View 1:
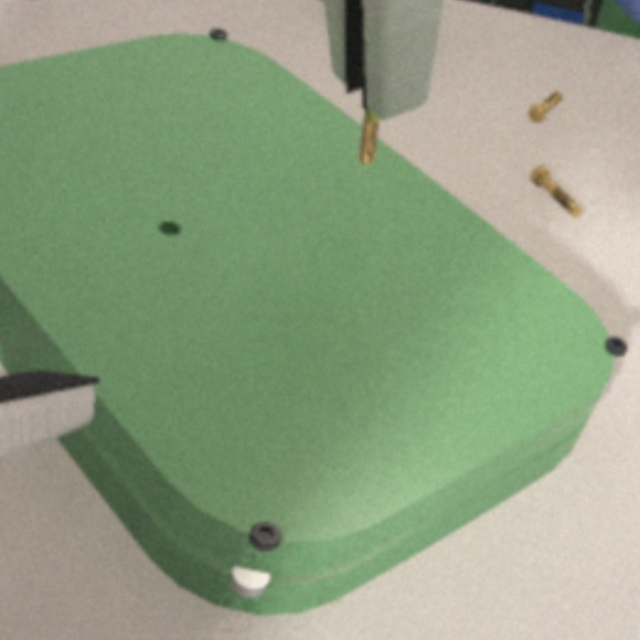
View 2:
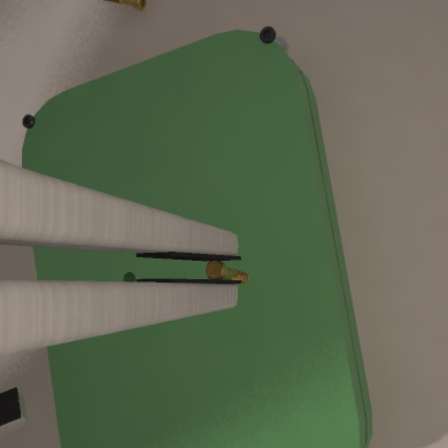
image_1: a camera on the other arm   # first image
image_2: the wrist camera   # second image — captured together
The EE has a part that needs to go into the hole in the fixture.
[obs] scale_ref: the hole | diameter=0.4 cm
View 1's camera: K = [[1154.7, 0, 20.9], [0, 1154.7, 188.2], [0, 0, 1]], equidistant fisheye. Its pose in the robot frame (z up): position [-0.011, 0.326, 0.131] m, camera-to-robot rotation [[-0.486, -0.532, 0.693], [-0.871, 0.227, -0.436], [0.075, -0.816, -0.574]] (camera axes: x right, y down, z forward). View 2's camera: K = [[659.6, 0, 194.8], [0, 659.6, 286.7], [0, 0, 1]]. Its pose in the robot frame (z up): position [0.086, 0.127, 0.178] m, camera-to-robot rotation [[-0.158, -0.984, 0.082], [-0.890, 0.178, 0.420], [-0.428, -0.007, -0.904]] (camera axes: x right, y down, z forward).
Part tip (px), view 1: (366, 160)
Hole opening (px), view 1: (169, 228)
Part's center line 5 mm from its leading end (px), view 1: (369, 135)
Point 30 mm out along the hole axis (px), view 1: (198, 72)
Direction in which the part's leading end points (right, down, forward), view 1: [0.03, 0.86, 0.51]
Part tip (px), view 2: (243, 278)
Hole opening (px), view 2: (129, 279)
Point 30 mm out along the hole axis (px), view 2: (65, 276)
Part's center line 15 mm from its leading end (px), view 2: (215, 270)
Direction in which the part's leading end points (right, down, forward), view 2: [0.49, 0.11, 0.86]
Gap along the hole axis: 8.5 mm
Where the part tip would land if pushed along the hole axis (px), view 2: (255, 278)
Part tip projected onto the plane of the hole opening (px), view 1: (355, 198)
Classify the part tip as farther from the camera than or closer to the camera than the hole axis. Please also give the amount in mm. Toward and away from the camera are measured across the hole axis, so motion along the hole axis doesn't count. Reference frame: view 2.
Closer, 37.9 mm
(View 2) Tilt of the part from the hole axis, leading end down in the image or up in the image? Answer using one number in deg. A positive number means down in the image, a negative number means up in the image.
6
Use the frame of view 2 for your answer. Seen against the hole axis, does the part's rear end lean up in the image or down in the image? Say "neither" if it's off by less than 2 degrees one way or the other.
Up
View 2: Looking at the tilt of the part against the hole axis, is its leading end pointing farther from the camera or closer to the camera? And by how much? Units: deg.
Closer, 4 degrees
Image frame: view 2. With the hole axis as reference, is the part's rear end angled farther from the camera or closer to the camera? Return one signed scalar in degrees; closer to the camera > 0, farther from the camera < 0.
-4
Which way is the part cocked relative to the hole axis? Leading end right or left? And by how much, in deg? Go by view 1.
Right, 7 degrees
